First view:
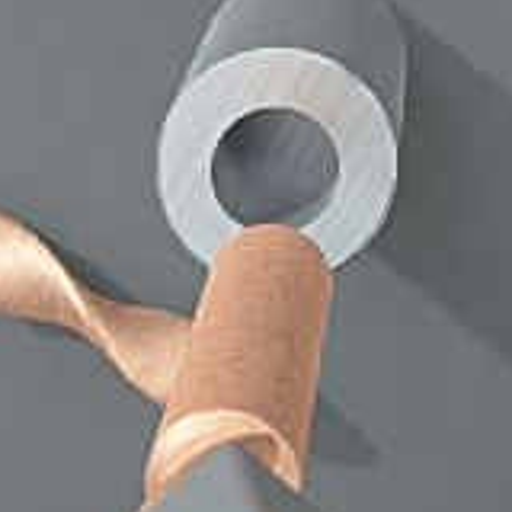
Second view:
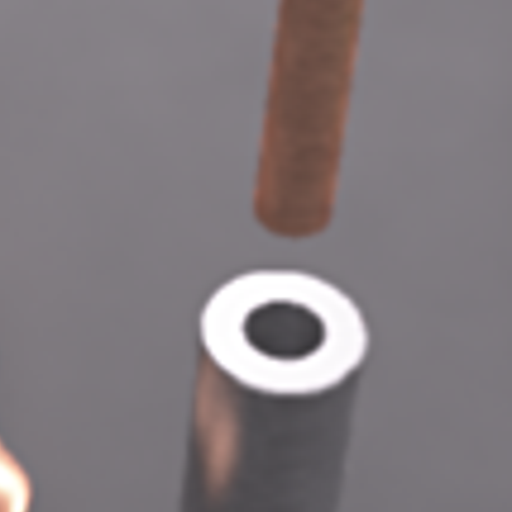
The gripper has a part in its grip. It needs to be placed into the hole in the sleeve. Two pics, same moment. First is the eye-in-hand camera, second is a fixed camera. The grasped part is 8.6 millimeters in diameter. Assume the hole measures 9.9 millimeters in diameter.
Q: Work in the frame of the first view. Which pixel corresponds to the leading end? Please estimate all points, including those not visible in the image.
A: [270, 281]

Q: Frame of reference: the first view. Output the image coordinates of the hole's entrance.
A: [274, 171]

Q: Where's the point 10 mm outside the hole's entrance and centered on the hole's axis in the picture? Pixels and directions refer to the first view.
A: [265, 203]

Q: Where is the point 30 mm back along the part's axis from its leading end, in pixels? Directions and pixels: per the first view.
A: [237, 419]

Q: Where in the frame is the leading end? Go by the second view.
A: [291, 216]

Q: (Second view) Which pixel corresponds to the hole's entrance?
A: [284, 330]

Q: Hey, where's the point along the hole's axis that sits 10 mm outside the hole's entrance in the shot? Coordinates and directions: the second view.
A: [292, 267]

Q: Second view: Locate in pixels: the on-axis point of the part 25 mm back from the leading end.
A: [315, 43]

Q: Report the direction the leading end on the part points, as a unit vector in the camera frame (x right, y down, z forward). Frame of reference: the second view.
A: [-0.12, 0.79, 0.60]

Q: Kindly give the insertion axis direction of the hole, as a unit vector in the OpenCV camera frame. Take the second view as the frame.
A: [-0.12, 0.79, 0.60]

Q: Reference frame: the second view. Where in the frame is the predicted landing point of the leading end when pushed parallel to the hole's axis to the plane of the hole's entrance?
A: [273, 347]

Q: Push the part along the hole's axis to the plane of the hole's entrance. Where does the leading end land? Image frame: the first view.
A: [288, 208]

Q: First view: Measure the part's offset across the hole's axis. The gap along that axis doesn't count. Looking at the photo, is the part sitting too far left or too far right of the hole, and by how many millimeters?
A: Too far right, 1.2 mm

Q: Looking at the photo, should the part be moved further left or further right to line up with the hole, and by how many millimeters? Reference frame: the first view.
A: Further left, 1.2 mm

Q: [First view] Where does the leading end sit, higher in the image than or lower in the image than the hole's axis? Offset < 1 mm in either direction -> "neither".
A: Lower

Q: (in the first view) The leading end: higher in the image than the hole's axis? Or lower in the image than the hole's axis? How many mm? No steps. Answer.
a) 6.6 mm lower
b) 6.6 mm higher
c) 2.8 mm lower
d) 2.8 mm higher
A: c

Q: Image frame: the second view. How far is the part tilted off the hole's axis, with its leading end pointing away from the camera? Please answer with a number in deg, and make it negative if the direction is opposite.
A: 0
